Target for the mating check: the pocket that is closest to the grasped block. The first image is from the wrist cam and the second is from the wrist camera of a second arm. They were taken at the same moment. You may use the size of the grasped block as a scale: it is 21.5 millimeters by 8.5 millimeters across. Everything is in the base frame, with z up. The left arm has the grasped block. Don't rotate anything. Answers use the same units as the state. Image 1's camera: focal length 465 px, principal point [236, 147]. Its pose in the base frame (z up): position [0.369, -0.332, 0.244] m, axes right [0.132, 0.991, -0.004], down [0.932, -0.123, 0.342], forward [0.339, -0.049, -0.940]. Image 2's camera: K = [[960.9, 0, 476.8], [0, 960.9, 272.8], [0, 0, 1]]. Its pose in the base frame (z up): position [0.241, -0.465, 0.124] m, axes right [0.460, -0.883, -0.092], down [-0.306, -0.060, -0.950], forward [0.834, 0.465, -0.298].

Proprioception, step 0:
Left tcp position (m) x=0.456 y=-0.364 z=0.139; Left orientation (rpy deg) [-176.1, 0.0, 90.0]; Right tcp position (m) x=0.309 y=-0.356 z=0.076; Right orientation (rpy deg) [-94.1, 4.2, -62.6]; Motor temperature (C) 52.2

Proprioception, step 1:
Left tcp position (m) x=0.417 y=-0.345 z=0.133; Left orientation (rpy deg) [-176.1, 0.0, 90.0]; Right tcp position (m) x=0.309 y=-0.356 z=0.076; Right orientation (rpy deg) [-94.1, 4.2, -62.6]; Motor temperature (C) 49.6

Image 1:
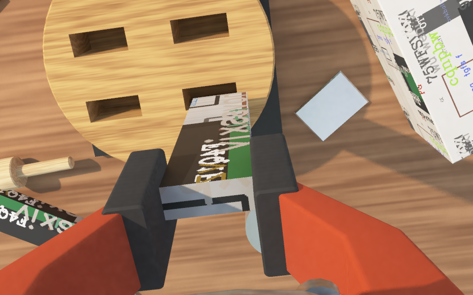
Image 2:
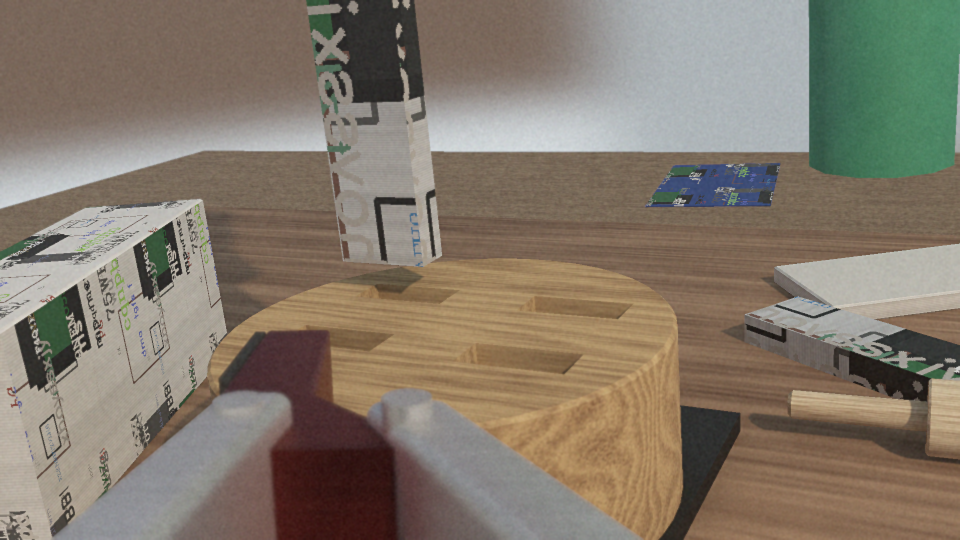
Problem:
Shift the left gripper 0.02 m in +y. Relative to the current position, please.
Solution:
x=0.000 y=0.020 z=0.000

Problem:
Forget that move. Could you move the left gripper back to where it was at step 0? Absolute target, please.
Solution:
x=0.456 y=-0.364 z=0.139

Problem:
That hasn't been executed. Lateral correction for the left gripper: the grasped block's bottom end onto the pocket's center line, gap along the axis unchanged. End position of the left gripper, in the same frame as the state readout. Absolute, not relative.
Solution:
x=0.415 y=-0.349 z=0.133
